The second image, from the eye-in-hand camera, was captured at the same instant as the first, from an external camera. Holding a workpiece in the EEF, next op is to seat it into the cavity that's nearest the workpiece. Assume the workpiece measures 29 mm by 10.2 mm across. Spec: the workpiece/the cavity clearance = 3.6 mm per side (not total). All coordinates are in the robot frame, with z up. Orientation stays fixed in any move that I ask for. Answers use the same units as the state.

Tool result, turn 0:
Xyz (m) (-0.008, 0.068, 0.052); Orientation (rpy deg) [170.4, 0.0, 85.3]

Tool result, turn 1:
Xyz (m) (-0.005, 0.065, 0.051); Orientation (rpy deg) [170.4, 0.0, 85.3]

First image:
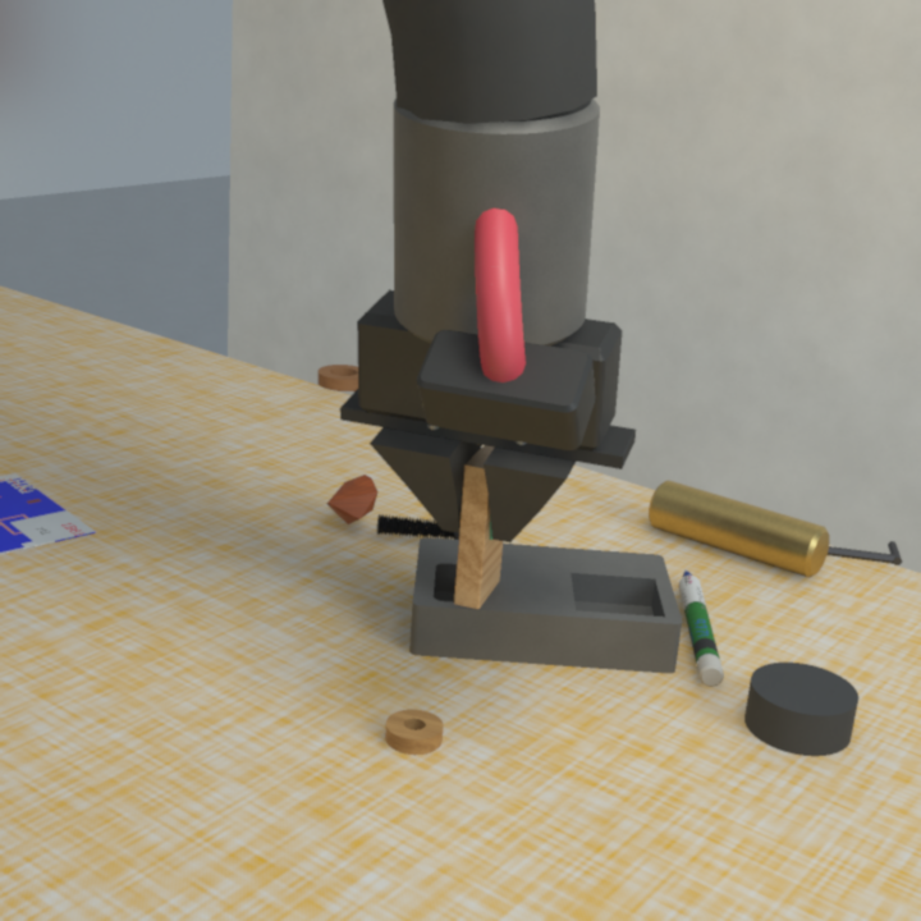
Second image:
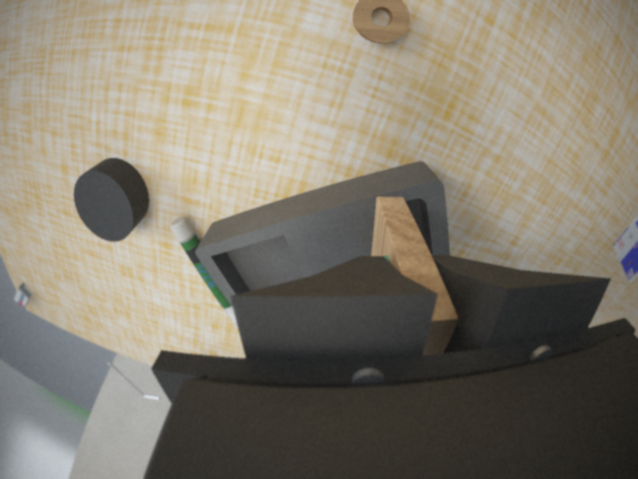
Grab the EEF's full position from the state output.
(-0.005, 0.065, 0.051)

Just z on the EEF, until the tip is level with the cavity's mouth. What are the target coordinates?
(-0.005, 0.065, 0.051)

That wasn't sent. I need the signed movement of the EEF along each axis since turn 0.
(0.003, -0.003, -0.001)
